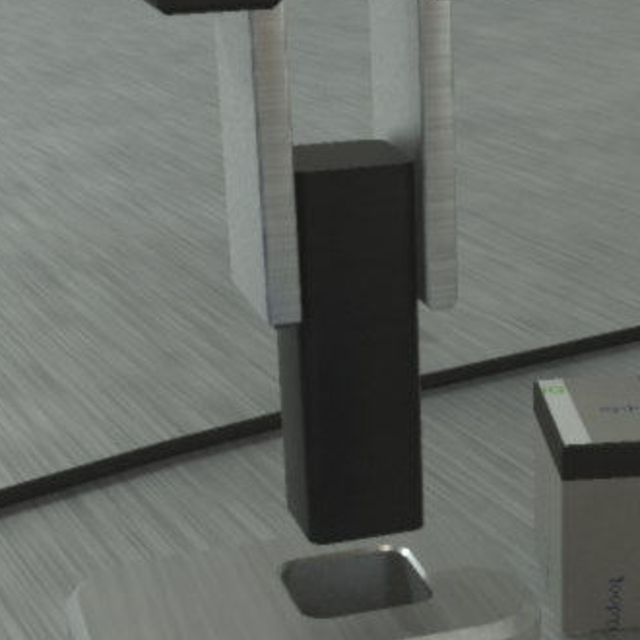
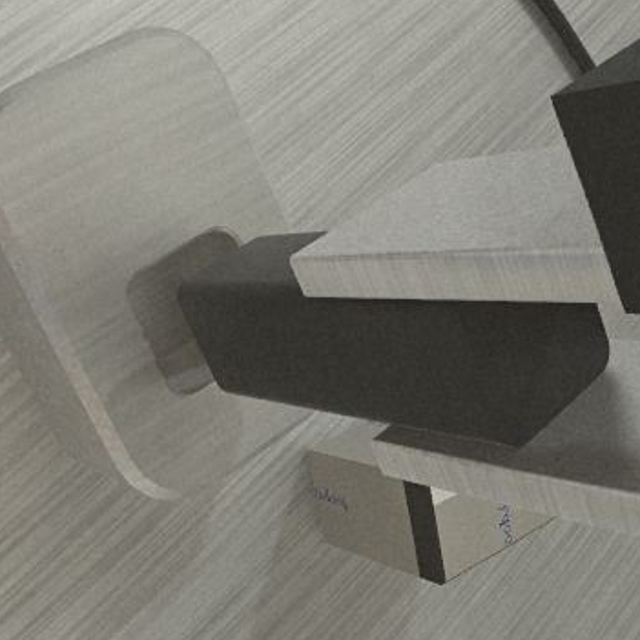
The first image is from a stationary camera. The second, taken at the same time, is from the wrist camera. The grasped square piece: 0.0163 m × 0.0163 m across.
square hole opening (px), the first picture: [355, 580]
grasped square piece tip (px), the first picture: [354, 514]
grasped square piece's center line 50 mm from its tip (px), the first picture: [339, 158]
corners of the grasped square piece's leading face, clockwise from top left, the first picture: [283, 501], [393, 484], [428, 528], [312, 547]
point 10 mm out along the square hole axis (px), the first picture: [352, 514]
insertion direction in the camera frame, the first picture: [0.01, 0.94, 0.35]
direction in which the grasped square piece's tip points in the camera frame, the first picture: [0.01, 0.94, 0.35]
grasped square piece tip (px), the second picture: [247, 314]
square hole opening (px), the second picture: [205, 312]
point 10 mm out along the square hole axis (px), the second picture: [242, 314]
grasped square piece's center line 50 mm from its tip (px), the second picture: [536, 329]
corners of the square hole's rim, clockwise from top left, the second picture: [121, 284], [229, 221], [282, 337], [181, 404]
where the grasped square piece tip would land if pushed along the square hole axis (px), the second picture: [211, 312]
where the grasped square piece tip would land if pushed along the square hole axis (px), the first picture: [357, 577]
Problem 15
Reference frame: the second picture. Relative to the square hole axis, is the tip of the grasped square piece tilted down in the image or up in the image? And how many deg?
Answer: 0.0 degrees
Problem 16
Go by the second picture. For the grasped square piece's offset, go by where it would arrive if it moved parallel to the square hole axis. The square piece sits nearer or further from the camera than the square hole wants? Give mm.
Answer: Further, 1 mm.
